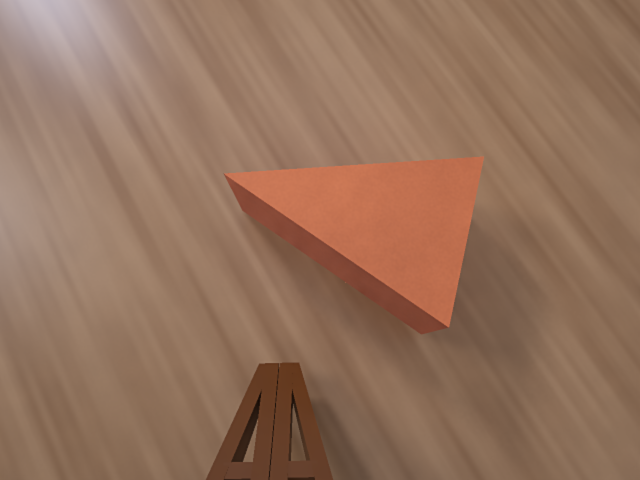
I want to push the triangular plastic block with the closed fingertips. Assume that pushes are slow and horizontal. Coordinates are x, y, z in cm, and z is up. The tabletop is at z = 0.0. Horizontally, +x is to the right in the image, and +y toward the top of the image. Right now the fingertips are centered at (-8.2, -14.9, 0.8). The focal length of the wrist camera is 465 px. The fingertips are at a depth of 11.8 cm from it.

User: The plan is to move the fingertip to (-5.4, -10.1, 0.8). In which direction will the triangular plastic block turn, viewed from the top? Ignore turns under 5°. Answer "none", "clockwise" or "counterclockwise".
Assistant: clockwise

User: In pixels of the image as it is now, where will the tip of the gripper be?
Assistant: (384, 190)

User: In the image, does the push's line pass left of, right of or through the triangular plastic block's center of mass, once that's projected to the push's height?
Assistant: Left of it
